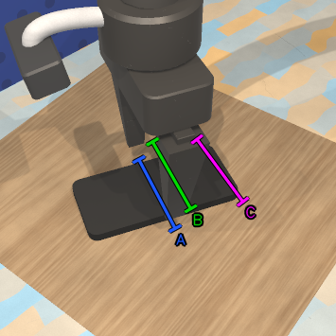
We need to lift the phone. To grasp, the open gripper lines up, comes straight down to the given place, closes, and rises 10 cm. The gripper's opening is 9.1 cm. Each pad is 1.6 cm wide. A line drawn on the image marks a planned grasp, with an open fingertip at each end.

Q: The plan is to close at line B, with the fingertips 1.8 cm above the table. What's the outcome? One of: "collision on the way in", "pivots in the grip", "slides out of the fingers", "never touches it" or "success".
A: never touches it
